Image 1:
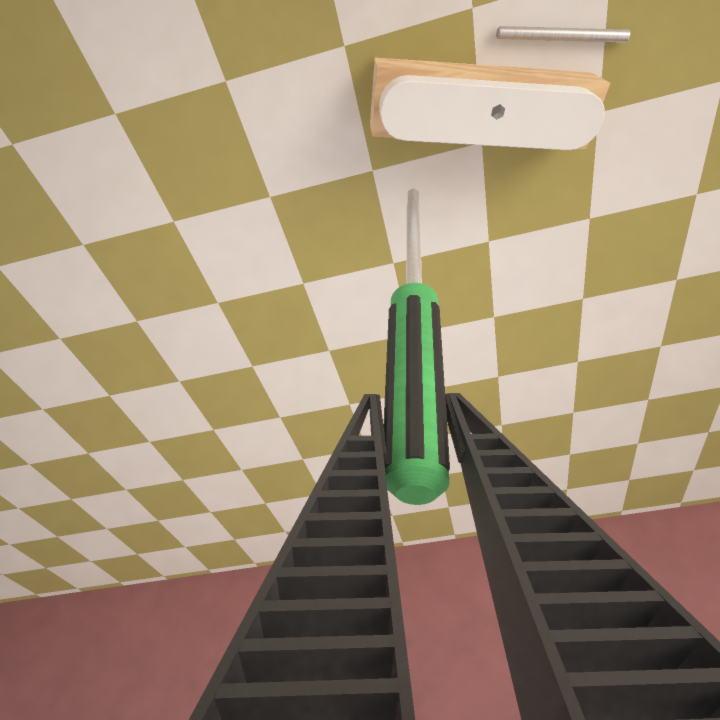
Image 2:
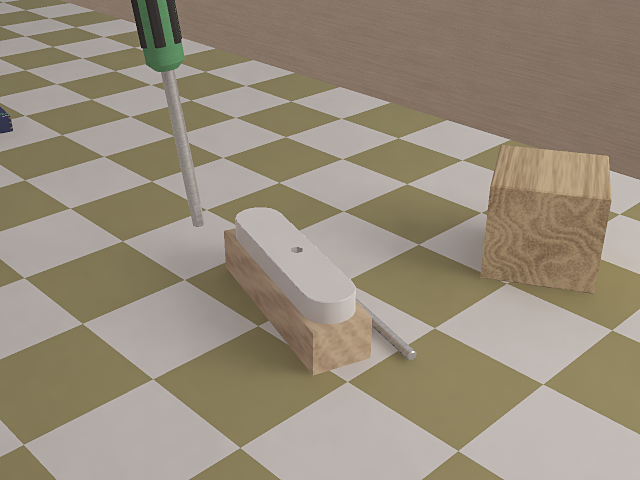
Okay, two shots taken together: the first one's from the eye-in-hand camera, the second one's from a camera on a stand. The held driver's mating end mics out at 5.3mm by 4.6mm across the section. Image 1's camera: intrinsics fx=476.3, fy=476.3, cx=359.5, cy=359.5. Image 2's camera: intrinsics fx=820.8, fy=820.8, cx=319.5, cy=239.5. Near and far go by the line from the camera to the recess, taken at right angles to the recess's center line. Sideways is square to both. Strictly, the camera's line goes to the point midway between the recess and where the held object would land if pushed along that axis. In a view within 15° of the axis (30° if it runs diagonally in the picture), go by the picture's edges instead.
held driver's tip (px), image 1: (413, 193)
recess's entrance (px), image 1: (498, 112)
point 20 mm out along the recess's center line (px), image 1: (511, 127)
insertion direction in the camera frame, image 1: [-0.03, -0.67, 0.74]
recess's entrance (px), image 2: (296, 249)
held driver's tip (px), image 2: (199, 224)
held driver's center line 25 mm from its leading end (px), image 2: (187, 170)
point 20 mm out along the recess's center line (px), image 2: (296, 207)
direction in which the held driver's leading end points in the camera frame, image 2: [0.12, 0.89, 0.43]
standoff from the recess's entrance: 5.4 mm
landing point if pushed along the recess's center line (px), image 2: (199, 236)
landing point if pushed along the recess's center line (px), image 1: (411, 188)
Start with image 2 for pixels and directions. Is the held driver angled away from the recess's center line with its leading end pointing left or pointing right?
right
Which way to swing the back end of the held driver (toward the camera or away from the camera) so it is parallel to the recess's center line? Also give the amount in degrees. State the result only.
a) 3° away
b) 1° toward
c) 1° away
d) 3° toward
d
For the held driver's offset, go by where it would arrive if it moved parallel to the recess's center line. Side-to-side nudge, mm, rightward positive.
40.9 mm
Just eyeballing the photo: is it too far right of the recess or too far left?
It's too far left.
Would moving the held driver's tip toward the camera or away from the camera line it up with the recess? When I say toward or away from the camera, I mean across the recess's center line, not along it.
toward
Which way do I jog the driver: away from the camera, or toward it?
toward
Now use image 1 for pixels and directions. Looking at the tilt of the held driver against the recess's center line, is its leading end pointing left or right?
right
